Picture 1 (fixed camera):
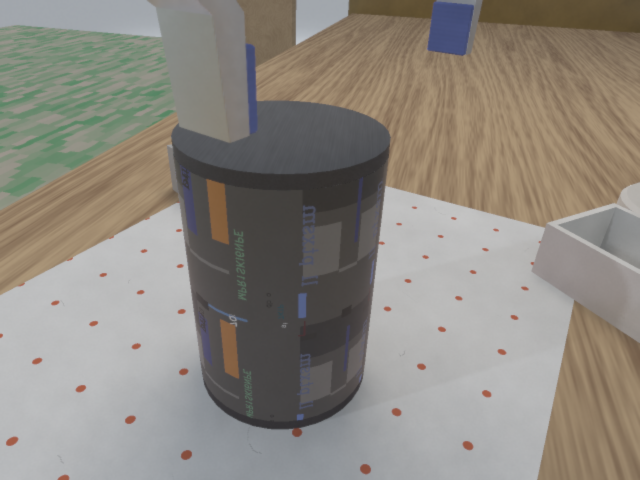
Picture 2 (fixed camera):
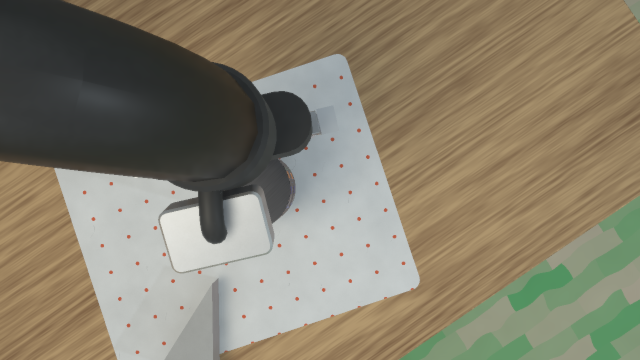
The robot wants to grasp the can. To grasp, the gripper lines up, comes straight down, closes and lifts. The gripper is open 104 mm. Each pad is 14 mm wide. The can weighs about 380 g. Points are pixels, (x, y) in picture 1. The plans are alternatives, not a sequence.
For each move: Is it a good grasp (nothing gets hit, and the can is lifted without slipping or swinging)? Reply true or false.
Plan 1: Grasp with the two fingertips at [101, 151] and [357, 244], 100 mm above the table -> false
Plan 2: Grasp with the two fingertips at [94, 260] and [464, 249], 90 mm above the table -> false
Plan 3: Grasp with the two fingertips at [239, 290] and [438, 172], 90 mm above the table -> false
